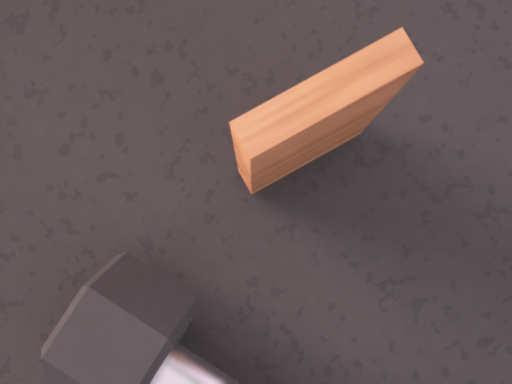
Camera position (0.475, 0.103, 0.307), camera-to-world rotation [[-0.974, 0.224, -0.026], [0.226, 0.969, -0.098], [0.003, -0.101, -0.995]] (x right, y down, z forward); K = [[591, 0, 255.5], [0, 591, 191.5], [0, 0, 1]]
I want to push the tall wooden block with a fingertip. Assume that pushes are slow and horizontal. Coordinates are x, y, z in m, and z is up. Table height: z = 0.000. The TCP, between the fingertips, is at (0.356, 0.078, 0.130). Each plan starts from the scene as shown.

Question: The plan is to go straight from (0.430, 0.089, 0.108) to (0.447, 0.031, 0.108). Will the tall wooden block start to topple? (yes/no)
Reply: yes

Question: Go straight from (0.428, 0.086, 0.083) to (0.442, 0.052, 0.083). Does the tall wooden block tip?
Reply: Yes.
